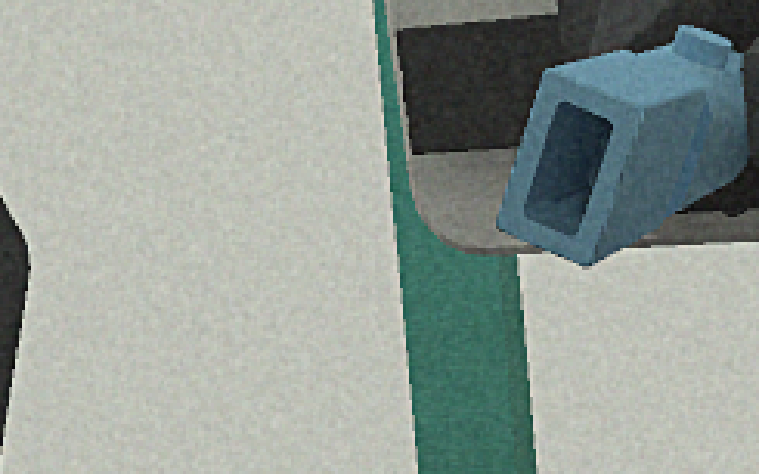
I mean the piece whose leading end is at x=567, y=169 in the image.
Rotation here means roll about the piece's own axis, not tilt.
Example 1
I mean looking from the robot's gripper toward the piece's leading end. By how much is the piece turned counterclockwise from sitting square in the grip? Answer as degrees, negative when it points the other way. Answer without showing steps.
26.2
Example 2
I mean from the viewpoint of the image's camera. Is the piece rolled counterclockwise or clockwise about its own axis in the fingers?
Clockwise
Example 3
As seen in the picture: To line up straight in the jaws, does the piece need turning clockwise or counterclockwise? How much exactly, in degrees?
26.2° counterclockwise
